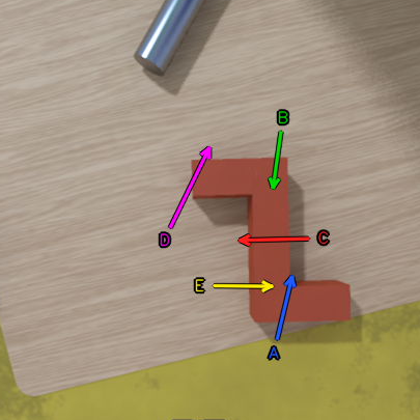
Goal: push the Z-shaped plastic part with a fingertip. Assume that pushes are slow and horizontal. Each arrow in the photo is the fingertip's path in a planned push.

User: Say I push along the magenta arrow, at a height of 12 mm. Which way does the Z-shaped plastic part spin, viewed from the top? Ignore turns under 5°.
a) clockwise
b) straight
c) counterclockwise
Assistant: a
